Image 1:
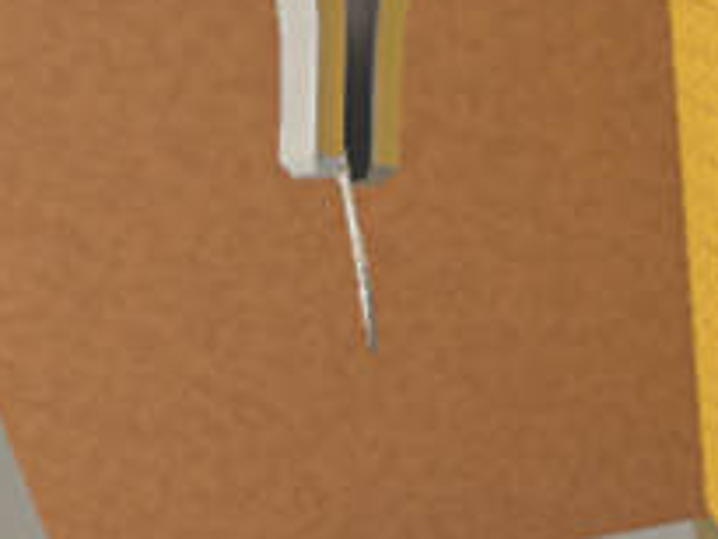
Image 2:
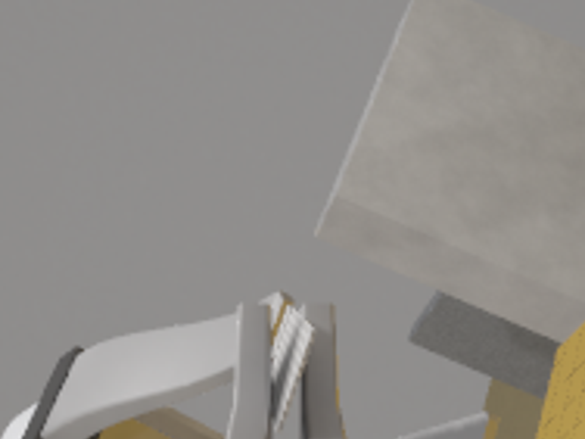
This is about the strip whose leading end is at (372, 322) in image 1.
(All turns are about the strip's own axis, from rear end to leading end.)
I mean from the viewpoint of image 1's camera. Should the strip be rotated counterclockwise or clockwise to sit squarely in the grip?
Clockwise

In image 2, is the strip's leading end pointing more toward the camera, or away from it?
Away
